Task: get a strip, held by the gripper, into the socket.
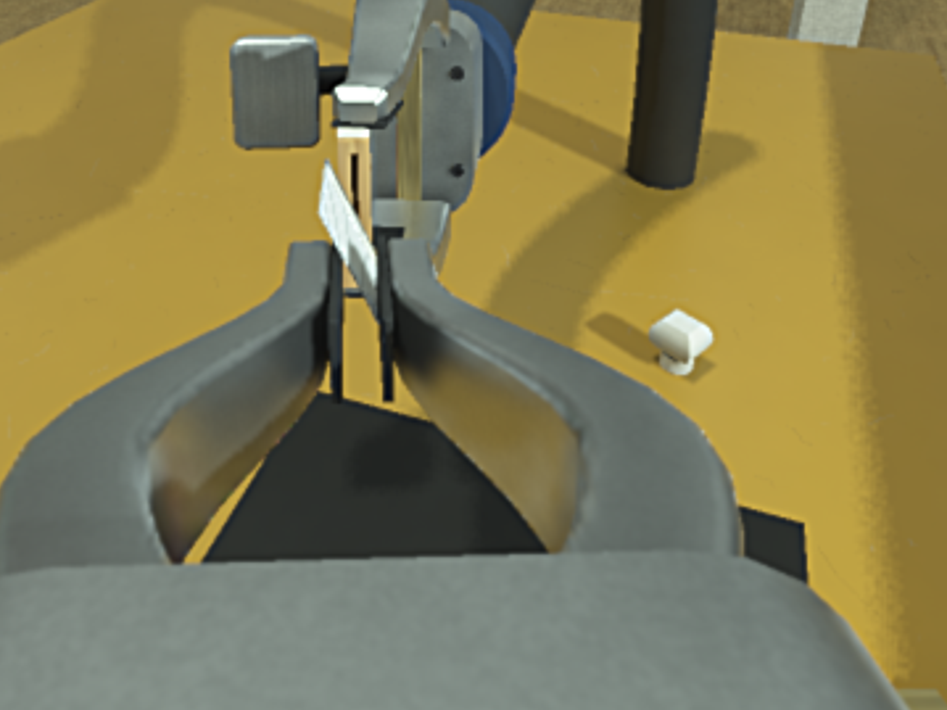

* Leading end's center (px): (356, 218)
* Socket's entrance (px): (355, 216)
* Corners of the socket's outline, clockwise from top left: (350, 154), (357, 154), (359, 276), (353, 276)
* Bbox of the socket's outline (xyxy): [350, 154, 359, 276]
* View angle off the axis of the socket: 18°
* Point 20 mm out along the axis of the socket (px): (355, 245)
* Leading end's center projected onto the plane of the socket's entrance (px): (356, 196)
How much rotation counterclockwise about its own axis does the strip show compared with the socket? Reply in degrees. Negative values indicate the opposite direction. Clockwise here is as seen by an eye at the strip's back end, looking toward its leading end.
25
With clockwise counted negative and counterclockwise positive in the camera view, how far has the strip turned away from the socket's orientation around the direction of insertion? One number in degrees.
+25°
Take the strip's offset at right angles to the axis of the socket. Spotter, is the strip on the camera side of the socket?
Yes
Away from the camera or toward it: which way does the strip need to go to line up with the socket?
away
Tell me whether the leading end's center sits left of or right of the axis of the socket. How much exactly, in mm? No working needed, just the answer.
0 mm
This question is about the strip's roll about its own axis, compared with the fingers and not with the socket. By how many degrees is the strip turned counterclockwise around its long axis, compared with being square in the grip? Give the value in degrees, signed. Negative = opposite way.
25
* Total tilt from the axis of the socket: 0°
